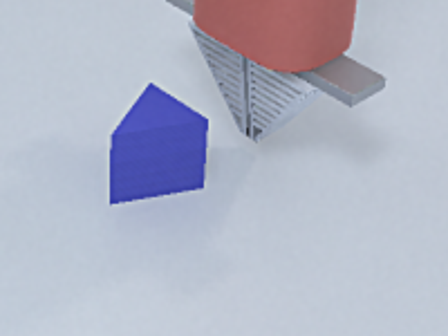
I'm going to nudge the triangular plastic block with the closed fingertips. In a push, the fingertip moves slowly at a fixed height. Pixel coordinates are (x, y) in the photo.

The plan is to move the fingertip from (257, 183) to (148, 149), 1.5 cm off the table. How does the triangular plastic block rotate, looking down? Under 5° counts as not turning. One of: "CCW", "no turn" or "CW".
CCW
